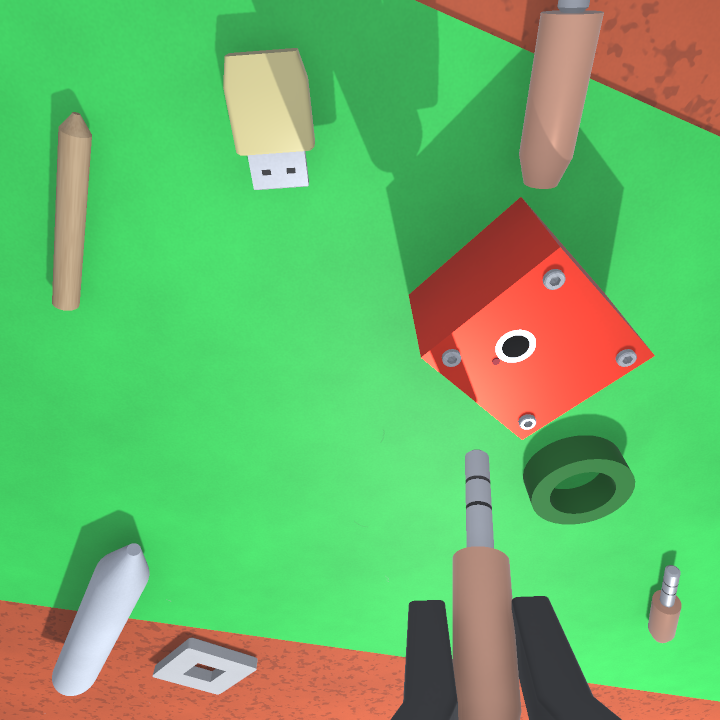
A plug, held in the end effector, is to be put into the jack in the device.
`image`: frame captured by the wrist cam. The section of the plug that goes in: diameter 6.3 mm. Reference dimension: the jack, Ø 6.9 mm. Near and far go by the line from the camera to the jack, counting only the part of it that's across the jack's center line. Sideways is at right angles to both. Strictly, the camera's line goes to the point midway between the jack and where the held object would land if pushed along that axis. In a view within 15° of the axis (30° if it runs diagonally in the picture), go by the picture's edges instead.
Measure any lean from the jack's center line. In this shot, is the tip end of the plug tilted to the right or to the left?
It's tilted to the right.
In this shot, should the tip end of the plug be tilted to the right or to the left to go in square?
It should be tilted to the left.
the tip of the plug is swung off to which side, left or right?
right
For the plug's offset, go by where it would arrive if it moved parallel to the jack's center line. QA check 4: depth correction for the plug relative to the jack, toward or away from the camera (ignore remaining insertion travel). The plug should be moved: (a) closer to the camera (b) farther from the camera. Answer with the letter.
a
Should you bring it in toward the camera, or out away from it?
In toward the camera
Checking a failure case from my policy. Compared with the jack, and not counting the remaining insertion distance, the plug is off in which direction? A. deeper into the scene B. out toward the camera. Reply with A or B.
A
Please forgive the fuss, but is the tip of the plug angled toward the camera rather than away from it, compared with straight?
Yes
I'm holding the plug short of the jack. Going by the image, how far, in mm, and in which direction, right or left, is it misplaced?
19 mm, left
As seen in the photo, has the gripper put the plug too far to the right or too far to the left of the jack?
It has put it too far to the left.
